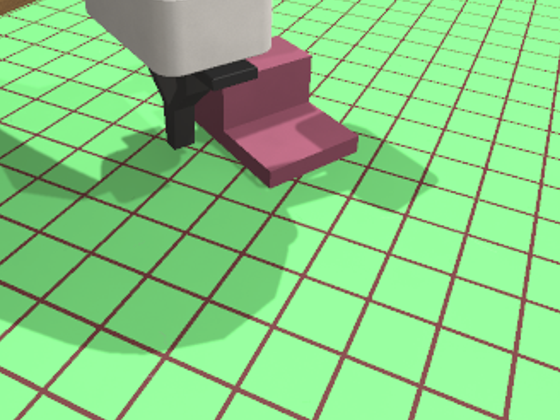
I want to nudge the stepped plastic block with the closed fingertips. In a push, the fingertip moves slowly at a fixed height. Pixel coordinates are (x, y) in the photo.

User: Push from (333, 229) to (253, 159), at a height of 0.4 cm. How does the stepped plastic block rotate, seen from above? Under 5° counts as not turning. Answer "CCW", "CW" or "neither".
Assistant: CW
